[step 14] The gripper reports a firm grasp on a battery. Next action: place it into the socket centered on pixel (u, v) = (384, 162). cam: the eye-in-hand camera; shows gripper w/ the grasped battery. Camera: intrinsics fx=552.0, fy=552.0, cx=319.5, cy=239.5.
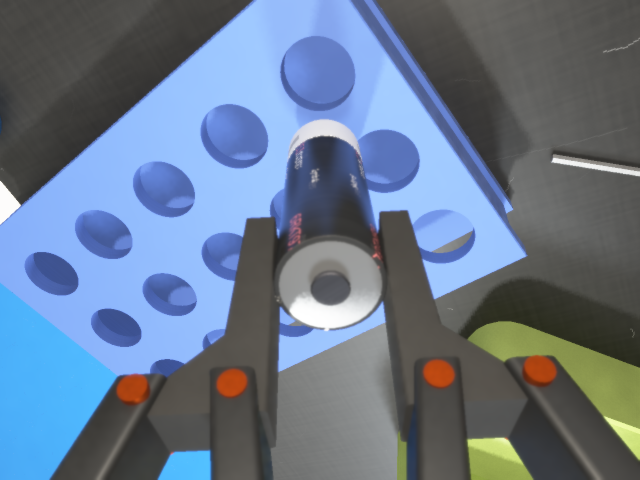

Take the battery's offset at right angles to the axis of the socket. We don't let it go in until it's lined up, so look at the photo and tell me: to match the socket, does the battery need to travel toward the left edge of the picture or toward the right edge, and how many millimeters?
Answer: Toward the right edge, 18.4 mm
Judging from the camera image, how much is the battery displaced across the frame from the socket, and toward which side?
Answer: 18.4 mm toward the left
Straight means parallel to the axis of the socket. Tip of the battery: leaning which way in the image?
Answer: Left
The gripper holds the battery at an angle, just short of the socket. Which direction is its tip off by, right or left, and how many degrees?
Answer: Left, 7 degrees
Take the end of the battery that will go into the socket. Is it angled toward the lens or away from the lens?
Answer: Away from the lens
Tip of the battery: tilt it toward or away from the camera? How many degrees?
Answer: Toward, 7°
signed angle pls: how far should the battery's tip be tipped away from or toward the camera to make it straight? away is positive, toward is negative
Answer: -7°
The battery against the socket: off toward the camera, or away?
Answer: toward the camera
